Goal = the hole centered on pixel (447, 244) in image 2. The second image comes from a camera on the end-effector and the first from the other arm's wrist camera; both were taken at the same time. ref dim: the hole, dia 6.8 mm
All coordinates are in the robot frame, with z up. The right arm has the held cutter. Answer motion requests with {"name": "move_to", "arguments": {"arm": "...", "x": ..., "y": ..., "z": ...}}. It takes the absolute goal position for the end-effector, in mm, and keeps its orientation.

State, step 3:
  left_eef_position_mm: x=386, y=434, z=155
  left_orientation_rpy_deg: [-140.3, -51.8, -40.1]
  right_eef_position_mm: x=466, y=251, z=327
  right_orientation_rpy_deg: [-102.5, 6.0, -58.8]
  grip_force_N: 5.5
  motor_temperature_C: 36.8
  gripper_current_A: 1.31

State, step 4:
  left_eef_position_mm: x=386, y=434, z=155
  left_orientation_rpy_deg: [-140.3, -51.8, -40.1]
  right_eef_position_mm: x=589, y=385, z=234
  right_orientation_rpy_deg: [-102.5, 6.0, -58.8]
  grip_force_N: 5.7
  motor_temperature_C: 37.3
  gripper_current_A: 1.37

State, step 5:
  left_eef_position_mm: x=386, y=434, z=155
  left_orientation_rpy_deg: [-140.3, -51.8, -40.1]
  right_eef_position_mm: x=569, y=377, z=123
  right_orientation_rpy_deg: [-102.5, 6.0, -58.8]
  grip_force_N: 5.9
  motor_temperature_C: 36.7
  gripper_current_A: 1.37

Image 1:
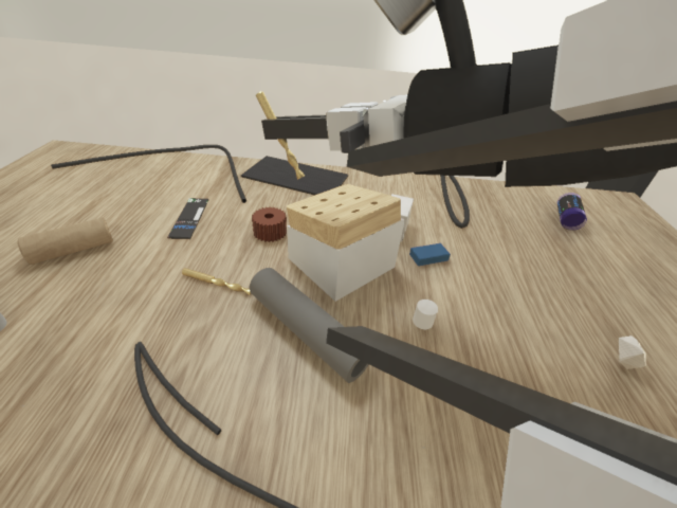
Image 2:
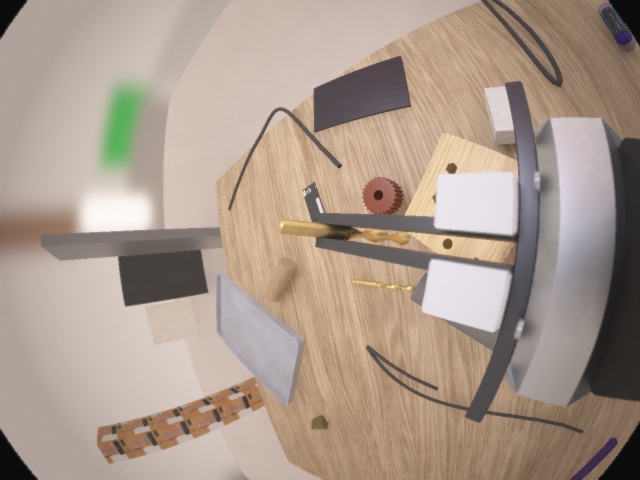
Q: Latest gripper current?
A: 1.37 A
